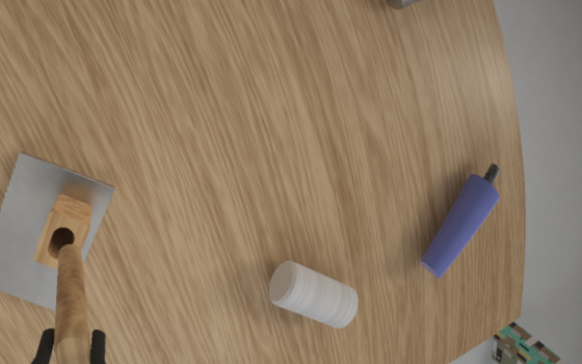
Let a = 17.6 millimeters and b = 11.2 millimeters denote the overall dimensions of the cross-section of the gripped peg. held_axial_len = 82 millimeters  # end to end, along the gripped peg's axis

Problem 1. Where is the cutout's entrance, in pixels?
[61, 243]

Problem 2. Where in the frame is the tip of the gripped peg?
[71, 260]

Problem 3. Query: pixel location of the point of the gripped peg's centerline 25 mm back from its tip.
[71, 282]

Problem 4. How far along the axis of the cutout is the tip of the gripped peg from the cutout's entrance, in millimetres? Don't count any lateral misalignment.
12 mm

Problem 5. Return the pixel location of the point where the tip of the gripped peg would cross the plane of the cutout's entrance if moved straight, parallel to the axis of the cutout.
[72, 252]

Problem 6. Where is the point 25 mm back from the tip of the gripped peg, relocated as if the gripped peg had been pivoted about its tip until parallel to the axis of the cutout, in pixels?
[66, 280]

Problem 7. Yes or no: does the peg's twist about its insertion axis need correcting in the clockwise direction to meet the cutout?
Yes

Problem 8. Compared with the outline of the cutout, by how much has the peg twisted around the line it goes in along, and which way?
Anticlockwise, 29°.

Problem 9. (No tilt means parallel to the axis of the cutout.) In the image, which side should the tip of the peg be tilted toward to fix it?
Right

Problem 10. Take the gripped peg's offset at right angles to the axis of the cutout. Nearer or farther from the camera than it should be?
farther

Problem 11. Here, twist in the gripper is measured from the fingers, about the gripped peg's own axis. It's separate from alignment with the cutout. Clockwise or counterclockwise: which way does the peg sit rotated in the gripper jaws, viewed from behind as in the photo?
Counterclockwise

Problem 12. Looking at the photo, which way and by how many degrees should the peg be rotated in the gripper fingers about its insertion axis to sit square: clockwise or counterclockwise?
clockwise, 8°

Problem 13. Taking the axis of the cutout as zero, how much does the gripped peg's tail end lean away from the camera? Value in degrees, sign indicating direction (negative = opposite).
+1
